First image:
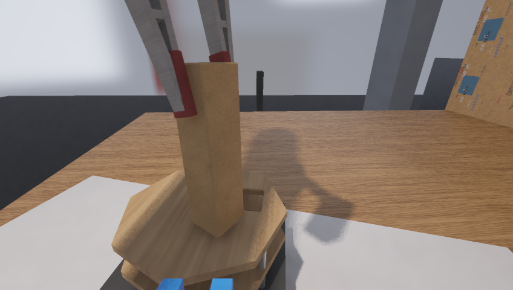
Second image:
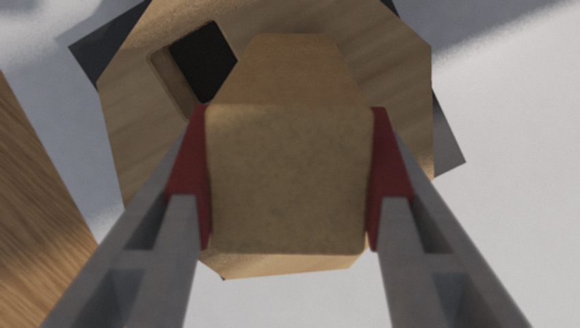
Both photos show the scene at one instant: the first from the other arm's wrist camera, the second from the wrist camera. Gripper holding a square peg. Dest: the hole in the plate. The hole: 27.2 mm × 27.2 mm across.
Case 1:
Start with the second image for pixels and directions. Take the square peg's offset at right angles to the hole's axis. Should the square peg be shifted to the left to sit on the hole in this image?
Yes
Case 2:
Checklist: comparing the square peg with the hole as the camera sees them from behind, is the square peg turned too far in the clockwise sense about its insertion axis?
Yes
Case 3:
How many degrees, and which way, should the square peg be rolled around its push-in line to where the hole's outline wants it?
29° counterclockwise.
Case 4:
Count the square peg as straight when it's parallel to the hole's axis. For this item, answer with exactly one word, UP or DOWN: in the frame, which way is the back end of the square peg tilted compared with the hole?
DOWN
